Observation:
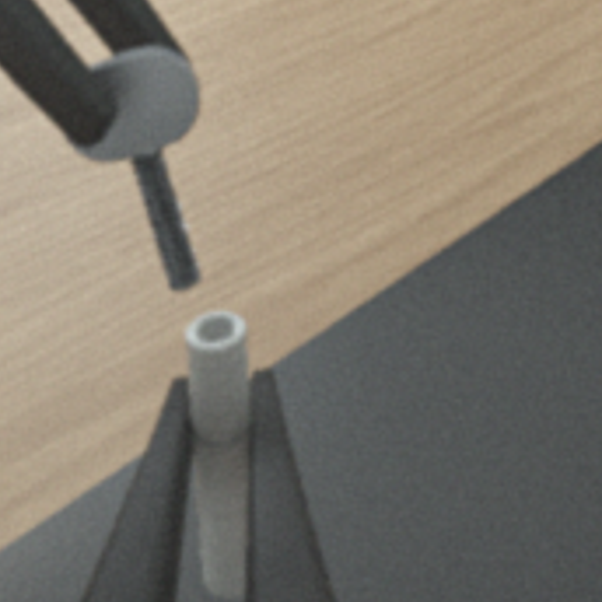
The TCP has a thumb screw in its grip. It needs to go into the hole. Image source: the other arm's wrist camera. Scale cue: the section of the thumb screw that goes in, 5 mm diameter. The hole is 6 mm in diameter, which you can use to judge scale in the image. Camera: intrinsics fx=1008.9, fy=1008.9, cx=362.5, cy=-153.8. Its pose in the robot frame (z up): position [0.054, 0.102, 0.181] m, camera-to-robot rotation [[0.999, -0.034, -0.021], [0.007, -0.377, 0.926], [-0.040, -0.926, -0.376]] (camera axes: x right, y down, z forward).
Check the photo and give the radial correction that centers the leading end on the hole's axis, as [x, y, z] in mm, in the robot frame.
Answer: [2.4, 6.8, -1.5]
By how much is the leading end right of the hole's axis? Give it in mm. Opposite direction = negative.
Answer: -3.8
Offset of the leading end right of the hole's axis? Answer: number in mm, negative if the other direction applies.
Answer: -3.8
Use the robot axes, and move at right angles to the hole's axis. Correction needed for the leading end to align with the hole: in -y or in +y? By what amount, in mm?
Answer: +y, 6.8 mm
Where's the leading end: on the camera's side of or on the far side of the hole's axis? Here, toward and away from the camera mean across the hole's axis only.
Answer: camera's side
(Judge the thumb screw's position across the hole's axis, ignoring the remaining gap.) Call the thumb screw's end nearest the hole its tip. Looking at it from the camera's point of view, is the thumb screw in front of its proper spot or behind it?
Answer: front
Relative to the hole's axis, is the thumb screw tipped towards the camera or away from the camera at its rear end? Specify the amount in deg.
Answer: away, 8°
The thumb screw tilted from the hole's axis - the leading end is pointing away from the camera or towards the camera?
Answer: towards
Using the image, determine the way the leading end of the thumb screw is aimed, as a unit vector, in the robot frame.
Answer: [0.24, -0.29, -0.93]
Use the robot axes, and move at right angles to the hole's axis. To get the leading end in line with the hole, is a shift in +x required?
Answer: yes
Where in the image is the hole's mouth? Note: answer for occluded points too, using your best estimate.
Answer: (215,328)
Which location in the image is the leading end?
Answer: (186,283)
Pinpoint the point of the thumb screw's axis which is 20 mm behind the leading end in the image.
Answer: (145,154)
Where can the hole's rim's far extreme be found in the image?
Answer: (214,316)
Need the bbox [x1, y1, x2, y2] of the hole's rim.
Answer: [196, 316, 235, 341]
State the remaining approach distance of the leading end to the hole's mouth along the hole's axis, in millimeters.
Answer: 12.3 mm
